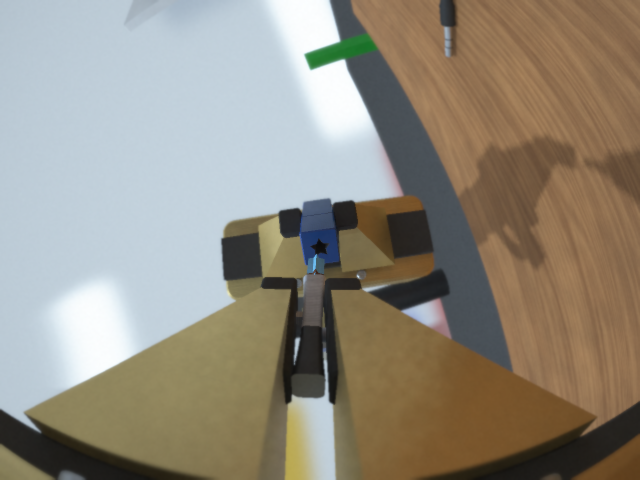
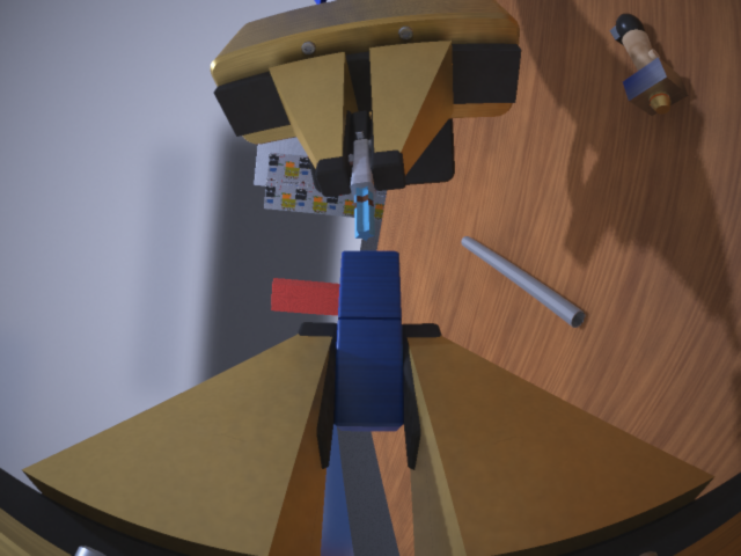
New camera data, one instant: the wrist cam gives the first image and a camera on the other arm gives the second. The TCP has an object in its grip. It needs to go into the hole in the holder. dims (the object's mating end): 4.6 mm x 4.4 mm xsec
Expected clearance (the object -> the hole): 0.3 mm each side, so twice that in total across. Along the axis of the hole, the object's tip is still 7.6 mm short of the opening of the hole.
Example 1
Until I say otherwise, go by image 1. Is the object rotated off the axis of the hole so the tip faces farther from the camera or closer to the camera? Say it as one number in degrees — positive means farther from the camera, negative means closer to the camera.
-0.1
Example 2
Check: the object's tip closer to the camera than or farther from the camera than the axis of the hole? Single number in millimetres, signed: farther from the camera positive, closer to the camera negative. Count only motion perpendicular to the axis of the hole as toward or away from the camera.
0.5
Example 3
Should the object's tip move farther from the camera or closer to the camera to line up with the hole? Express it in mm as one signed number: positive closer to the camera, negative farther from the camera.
0.5
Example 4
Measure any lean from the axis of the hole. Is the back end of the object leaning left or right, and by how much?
Left, 2.2°
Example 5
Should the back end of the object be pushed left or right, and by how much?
Right, 2.2°
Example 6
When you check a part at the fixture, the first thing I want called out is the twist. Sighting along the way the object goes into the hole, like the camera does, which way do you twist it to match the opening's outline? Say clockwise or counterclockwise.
counterclockwise
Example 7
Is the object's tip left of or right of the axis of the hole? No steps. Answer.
Left
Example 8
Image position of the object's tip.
(316, 260)
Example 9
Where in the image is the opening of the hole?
(320, 247)
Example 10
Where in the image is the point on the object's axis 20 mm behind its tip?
(313, 301)
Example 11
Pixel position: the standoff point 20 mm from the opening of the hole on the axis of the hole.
(321, 281)
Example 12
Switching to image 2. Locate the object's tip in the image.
(364, 235)
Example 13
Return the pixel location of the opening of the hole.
(370, 265)
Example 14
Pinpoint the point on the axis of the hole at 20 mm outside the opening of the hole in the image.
(371, 195)
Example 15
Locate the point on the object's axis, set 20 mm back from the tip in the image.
(362, 173)
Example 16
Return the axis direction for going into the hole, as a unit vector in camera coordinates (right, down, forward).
[-0.01, 0.87, -0.49]
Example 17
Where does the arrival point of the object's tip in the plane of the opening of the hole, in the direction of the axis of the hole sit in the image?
(363, 264)
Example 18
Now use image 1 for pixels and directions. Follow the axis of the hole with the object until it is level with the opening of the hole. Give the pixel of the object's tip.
(316, 249)
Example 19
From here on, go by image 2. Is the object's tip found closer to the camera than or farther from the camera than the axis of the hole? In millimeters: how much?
0.4 mm closer
